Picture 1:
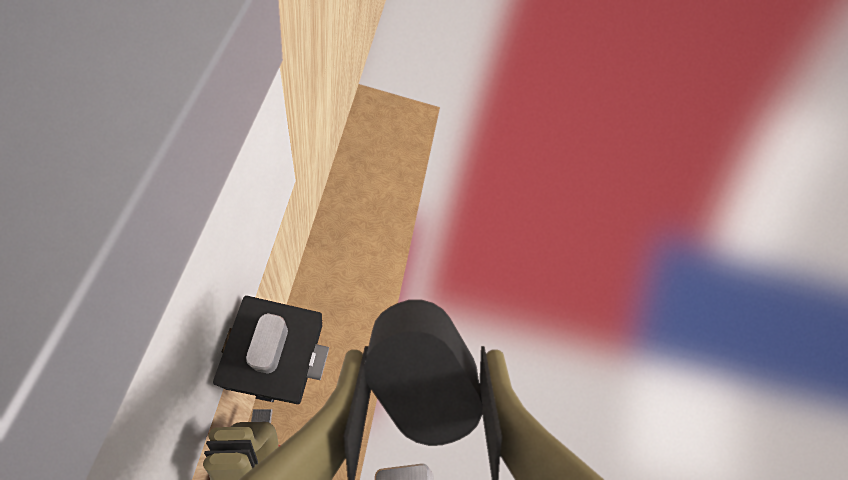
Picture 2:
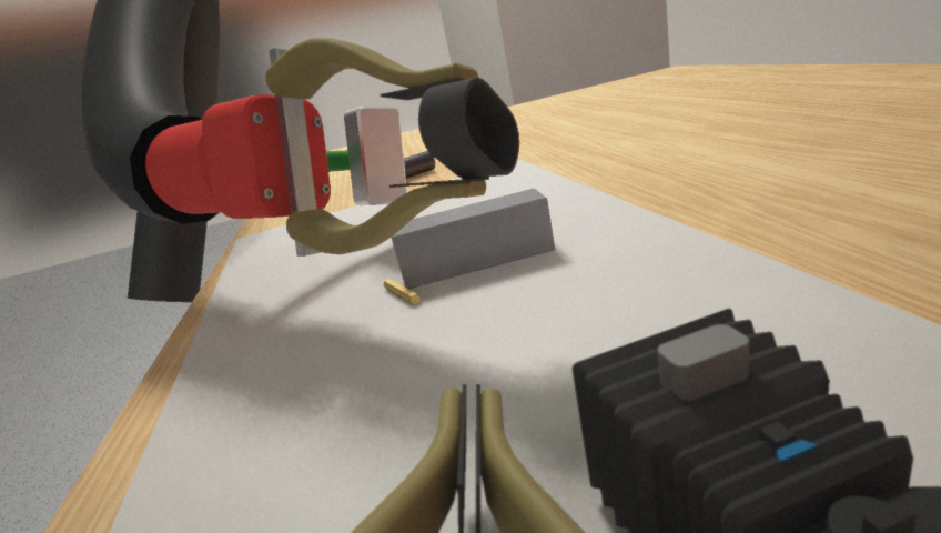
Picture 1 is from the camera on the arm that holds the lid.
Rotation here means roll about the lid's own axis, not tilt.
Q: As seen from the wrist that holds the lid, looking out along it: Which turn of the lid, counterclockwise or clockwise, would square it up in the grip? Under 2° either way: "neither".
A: Clockwise
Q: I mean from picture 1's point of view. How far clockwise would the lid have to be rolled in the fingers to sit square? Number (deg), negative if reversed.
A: 28
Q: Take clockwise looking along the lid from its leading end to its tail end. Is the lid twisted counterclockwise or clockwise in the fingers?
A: Clockwise
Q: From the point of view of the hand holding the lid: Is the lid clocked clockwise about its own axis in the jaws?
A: No
